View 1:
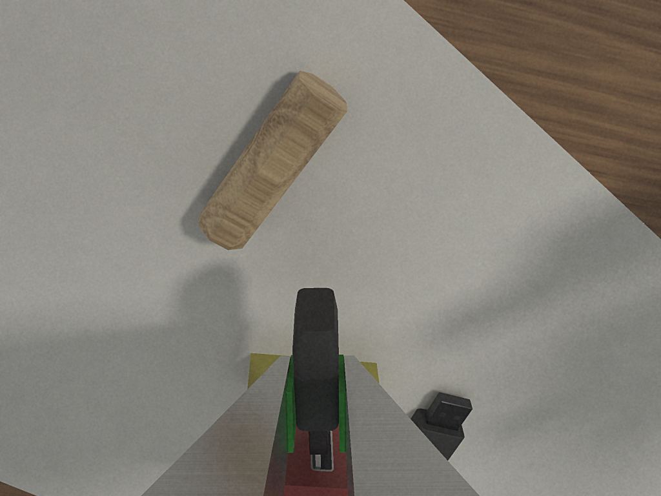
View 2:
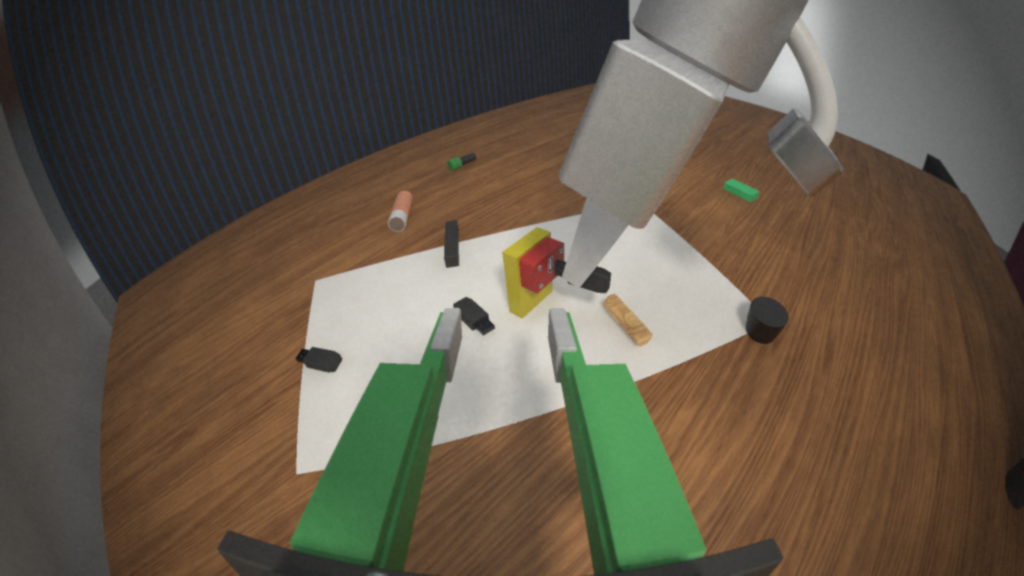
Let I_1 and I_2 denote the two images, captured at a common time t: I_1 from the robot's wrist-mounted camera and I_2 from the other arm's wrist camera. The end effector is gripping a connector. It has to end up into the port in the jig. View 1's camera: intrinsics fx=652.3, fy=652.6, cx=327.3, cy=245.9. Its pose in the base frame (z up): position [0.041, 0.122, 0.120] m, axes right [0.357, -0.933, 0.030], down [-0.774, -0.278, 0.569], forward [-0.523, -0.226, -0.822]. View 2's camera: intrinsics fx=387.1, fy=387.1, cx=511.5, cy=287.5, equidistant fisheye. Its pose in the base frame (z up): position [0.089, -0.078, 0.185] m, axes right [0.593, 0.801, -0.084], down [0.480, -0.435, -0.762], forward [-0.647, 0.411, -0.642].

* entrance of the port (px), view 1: (321, 449)
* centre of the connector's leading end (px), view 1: (318, 435)
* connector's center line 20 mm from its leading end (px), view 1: (317, 380)
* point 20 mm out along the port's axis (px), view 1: (332, 395)
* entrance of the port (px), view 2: (550, 264)
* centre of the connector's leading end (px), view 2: (555, 266)
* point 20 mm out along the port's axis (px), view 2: (573, 274)
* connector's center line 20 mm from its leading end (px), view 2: (580, 274)
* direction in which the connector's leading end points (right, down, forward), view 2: [-0.85, -0.29, 0.45]
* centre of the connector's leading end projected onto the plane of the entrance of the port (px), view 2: (551, 265)
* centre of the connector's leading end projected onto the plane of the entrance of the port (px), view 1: (316, 445)

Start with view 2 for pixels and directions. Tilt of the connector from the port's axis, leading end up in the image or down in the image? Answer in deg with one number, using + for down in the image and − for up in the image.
5.7

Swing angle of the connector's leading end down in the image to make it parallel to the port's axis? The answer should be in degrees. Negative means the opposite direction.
-5.7

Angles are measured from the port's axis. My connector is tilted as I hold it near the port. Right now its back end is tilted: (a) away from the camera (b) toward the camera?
a

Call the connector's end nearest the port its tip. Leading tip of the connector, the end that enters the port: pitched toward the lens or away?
Toward the lens

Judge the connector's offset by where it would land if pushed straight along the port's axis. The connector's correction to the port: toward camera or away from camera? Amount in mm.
Toward camera, 1.7 mm.

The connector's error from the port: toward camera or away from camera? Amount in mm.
Away from camera, 1.7 mm.
